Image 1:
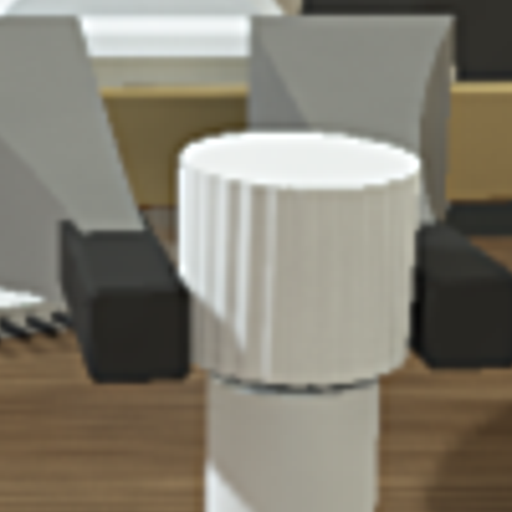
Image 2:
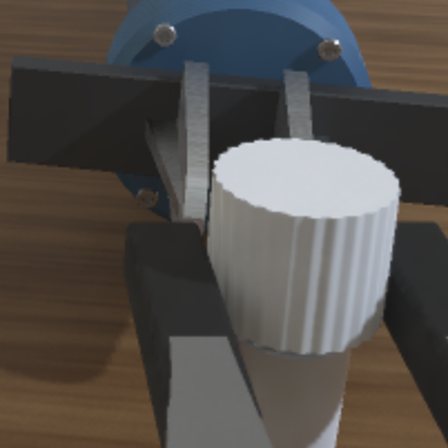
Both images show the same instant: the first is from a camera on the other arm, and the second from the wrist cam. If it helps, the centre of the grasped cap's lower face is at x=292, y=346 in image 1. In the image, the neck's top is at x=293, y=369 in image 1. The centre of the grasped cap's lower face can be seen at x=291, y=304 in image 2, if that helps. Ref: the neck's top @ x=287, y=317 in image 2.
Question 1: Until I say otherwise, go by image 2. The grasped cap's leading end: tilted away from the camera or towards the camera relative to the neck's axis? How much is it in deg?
Towards, 3°

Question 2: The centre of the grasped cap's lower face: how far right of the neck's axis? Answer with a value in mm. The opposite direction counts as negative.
0.2
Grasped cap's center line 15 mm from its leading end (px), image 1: x=300, y=166
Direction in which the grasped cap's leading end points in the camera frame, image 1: [-0.04, 0.93, 0.36]
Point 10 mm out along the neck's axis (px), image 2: x=298, y=239
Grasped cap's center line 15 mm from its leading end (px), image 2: x=304, y=181
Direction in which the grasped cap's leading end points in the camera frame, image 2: [0.01, 0.93, 0.37]
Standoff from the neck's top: 1.9 mm
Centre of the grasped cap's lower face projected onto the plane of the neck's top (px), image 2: x=289, y=318
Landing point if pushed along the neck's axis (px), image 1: x=291, y=368
